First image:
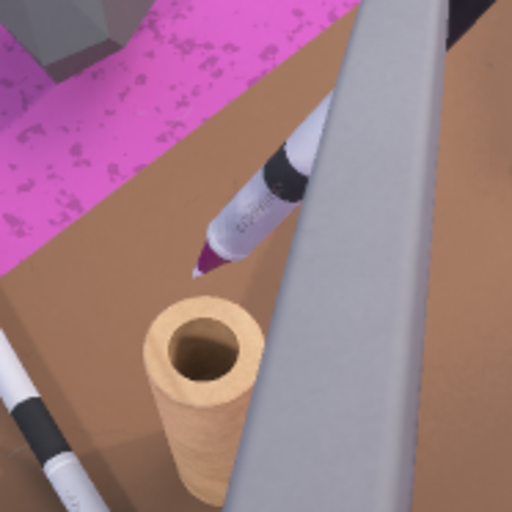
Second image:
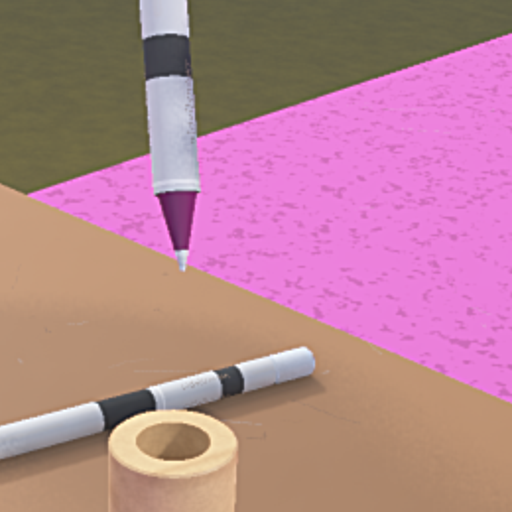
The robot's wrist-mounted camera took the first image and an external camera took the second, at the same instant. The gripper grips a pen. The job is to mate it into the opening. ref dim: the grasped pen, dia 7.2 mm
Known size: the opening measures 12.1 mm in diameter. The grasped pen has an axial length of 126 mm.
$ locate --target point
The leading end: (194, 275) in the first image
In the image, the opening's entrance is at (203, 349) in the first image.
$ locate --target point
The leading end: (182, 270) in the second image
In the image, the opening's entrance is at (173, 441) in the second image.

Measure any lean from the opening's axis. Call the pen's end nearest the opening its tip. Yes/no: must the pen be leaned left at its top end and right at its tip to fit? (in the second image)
no
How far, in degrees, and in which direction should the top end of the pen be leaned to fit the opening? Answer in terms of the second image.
6° to the right
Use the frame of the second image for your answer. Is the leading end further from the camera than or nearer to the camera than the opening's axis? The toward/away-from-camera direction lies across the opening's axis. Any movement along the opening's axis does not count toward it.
further
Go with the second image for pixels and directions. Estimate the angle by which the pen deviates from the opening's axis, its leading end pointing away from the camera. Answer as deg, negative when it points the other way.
-30
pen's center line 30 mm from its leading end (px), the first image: (288, 176)
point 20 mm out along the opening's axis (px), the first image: (192, 298)
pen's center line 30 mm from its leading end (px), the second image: (168, 76)
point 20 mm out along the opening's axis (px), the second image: (176, 330)
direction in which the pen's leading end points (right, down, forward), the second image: [0.08, 1.00, -0.06]
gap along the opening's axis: 29.6 mm
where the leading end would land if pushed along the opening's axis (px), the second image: (177, 437)
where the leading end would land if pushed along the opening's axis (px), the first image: (210, 353)
